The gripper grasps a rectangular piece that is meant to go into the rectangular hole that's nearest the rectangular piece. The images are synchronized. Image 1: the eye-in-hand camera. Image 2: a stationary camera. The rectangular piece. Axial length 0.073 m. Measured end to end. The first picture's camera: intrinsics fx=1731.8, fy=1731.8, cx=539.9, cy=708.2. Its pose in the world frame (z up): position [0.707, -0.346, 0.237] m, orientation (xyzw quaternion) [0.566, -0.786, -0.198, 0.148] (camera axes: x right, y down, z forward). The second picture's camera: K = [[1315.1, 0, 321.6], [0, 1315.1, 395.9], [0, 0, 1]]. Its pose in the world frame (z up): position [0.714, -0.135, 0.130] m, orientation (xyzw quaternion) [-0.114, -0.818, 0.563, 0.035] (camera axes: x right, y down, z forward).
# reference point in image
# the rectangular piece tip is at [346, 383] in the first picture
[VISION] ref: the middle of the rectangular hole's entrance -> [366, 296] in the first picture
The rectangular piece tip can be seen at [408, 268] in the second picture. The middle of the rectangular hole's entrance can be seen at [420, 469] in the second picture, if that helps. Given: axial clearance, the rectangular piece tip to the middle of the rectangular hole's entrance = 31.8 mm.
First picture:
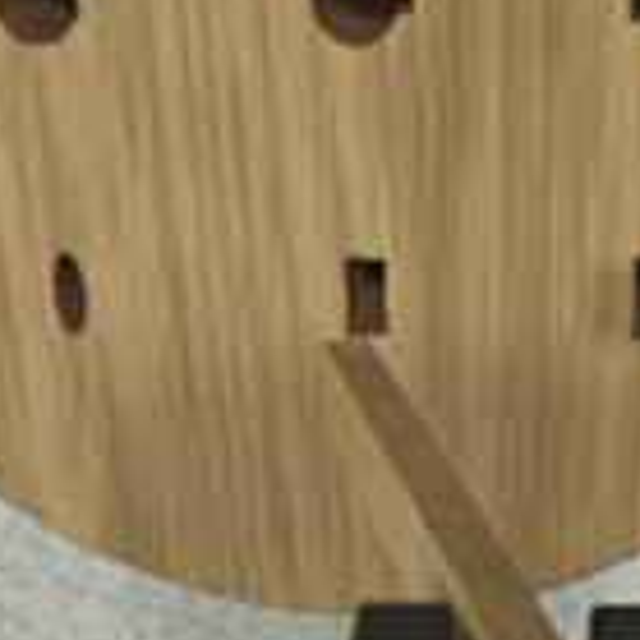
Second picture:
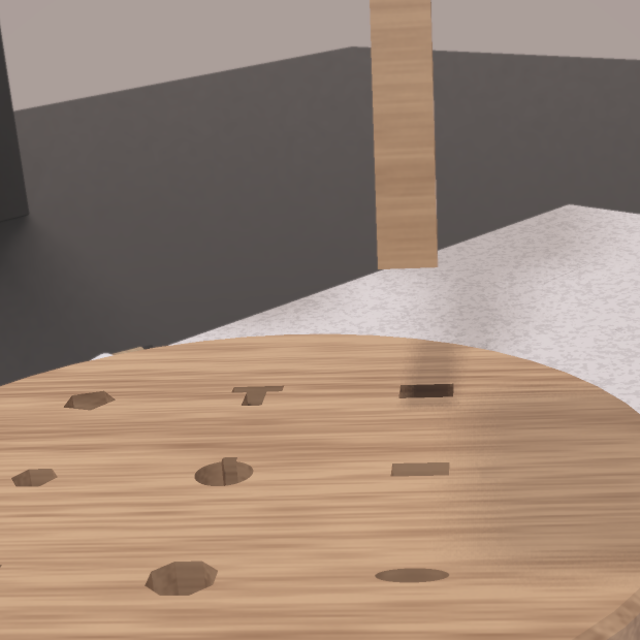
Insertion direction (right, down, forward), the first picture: [-0.01, -0.48, 0.88]
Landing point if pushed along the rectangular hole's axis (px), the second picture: [418, 467]
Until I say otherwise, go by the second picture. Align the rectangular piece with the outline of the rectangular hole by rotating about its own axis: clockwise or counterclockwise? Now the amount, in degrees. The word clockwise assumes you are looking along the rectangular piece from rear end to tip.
0°
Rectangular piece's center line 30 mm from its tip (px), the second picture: [402, 57]
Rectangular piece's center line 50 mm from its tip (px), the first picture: [471, 602]
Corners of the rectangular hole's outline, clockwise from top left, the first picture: [342, 256], [386, 256], [388, 335], [346, 335]
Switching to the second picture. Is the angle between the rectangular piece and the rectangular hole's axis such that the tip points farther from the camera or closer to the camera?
Closer
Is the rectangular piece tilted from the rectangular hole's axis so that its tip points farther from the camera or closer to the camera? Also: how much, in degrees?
Closer, 15°
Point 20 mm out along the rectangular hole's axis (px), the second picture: [414, 346]
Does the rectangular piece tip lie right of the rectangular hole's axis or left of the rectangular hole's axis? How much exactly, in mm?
0 mm
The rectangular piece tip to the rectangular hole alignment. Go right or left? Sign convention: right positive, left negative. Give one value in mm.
0
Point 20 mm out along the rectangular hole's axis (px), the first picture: [350, 350]
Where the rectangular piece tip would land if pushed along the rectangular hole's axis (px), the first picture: [372, 293]
